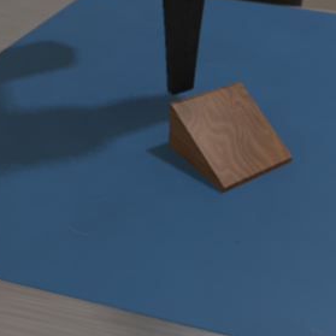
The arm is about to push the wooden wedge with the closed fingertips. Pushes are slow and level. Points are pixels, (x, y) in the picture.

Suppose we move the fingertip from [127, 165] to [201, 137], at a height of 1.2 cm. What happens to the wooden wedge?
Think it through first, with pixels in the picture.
In the picture, it goes mostly right.
The center of mass is at [223, 134]. Projected to the push's height, it's at [224, 128].
The push's line passes through the center of mass.
Pushing right, through the center of mass, slides it with almost no turn.
Answer: It slides along with almost no turn.
